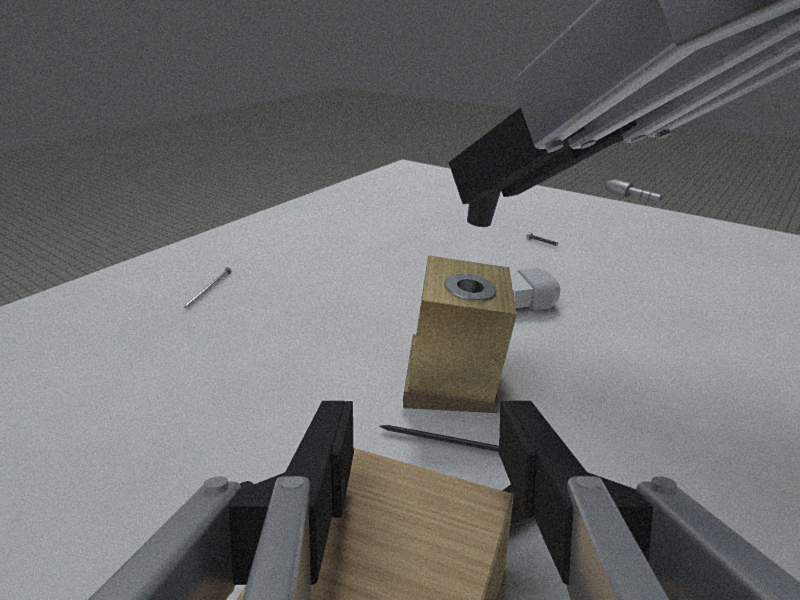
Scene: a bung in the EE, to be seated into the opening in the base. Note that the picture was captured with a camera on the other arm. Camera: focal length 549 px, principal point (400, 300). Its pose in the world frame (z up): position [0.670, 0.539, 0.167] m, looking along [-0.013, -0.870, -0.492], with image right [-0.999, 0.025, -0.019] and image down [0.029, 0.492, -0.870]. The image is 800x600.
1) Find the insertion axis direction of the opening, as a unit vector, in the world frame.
[0.13, -0.02, -0.99]
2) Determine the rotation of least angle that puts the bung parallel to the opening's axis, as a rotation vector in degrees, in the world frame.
[0, 0, 0]
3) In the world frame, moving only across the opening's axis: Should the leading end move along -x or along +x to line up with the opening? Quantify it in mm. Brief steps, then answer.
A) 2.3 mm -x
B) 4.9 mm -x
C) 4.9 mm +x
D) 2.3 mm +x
Move right ≈ 1.8 mm, along [-0.97, 0.22, -0.13]
Move farther from the camera ≈ 2.6 mm, along [-0.22, -0.97, -0.01]
x: 1.8 × -0.97 + 2.6 × -0.22 = -2.3 mm
=> A
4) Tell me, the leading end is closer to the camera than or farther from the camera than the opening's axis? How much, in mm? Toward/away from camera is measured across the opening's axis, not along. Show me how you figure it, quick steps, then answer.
Leading end at (478, 222), opening at (470, 285)
Gap along the axis ≈ 30.2 mm
Pushed straight in, it lands at (465, 287)
Its miss has a component of 2.8 px closer to the camera
Scale that way ≈ 1.08 px/mm
Offset = 2.8 / 1.08 = 2.6 mm
=> 2.6 mm closer
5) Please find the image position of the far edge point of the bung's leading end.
(479, 218)
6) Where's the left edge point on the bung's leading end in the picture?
(466, 220)
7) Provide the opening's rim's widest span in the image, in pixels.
28
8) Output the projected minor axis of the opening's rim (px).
13
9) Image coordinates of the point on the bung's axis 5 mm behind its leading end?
(481, 210)
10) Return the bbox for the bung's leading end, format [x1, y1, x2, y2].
[466, 217, 491, 227]
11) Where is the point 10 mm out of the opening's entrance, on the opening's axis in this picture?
(474, 265)
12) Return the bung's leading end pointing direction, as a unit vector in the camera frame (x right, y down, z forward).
[-0.11, 0.86, 0.50]
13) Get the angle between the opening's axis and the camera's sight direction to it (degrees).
63
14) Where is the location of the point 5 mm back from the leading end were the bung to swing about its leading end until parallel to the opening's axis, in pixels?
(481, 210)
